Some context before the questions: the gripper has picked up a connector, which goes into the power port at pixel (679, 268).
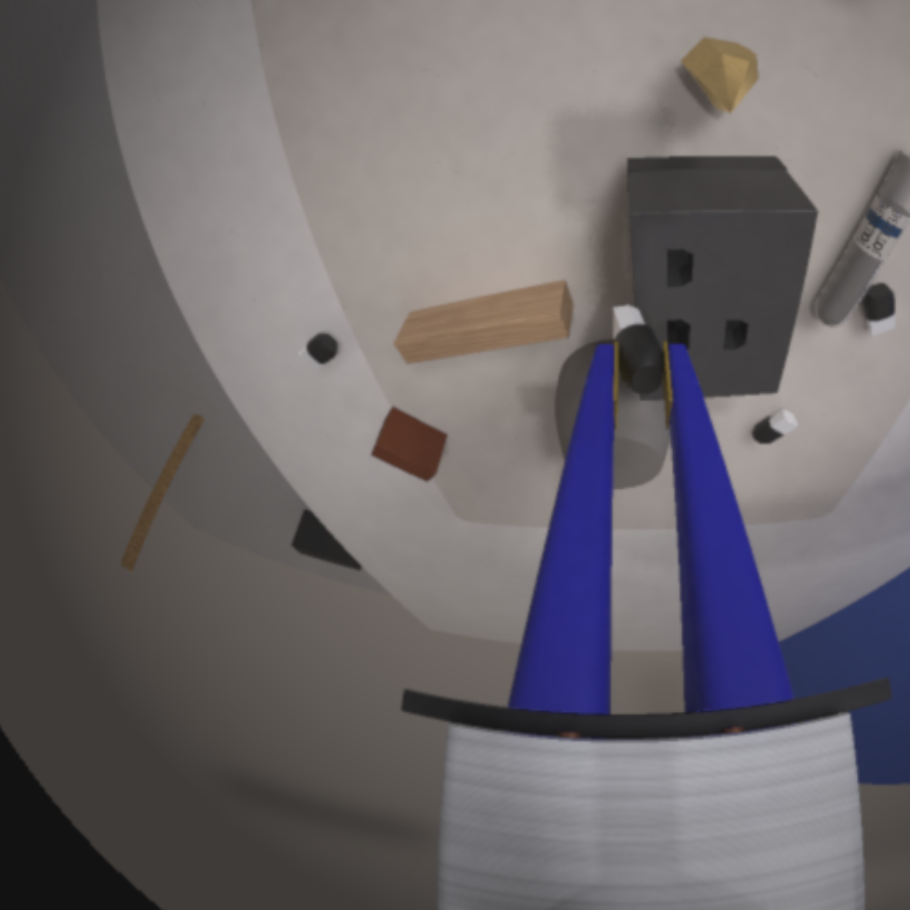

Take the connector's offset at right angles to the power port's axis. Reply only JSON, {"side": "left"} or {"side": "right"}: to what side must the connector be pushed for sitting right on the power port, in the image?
{"side": "right"}
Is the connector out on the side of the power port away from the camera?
Yes
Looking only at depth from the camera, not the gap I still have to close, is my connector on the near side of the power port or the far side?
It's on the far side.
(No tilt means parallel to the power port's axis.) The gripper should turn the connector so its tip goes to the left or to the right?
So the tip goes to the right.
